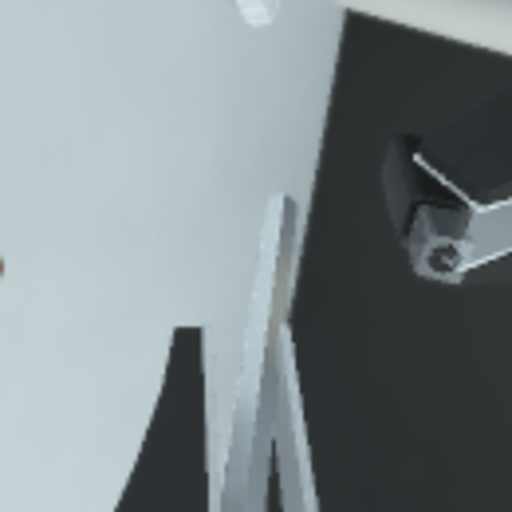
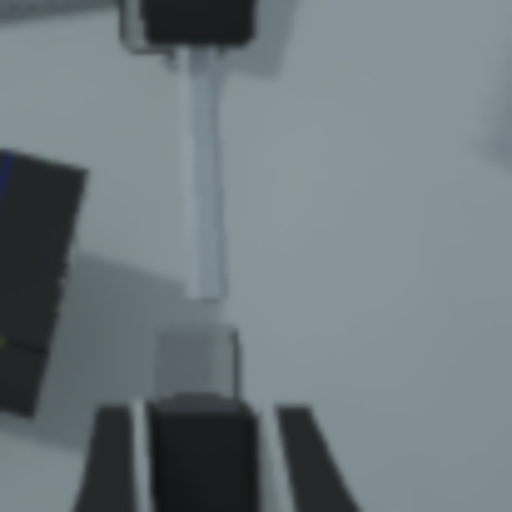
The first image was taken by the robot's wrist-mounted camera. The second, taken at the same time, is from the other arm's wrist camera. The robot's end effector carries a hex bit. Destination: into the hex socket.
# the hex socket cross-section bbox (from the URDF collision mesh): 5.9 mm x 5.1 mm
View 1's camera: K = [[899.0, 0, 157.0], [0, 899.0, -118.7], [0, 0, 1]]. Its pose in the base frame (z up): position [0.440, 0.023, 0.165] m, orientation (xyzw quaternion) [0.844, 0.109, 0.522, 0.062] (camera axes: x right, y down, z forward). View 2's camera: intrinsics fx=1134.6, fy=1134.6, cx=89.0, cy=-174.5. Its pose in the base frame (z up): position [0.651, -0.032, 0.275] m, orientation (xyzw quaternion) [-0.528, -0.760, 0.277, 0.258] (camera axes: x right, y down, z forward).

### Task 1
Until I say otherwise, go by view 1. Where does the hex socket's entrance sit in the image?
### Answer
(444, 259)

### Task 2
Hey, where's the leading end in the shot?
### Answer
(282, 205)

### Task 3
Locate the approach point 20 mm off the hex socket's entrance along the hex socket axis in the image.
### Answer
(475, 356)

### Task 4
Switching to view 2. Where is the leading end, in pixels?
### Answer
(207, 301)

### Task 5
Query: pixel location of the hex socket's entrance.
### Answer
(195, 326)

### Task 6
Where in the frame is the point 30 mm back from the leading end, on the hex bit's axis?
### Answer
(197, 72)

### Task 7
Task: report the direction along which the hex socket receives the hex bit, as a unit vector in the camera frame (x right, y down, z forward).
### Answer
[0.00, 0.94, -0.33]

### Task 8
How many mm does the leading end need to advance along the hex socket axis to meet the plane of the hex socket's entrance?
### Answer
0.6 mm

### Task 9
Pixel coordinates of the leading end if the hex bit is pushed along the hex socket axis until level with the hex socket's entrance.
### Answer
(208, 307)

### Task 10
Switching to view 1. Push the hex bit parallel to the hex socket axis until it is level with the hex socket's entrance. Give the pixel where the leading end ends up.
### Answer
(281, 202)

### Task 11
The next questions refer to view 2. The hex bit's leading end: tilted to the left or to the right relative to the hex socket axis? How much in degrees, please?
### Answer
Right, 1°

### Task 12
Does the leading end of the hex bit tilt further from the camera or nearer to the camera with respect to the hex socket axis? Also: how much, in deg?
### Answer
Nearer, 8°

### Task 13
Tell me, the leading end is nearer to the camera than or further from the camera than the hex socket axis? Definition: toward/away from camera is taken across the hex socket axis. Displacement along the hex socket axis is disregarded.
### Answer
Further

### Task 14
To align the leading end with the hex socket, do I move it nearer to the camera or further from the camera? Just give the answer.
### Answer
Nearer

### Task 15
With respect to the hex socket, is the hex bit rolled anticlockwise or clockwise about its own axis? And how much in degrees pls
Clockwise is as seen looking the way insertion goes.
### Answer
Hard to tell from this view: somewhere between 2° clockwise and 26° anticlockwise. I'd look again from closer, or from another side.

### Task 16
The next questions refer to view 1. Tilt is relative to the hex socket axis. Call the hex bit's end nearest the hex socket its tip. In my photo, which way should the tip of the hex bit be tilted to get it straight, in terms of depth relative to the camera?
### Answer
Toward the camera

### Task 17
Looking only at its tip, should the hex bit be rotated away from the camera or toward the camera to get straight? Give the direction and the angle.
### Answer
Toward the camera, 3°

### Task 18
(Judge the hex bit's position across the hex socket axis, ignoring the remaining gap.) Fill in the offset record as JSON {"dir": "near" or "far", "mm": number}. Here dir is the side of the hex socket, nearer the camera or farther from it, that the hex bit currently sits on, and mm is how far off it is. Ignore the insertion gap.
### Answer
{"dir": "near", "mm": 15.4}
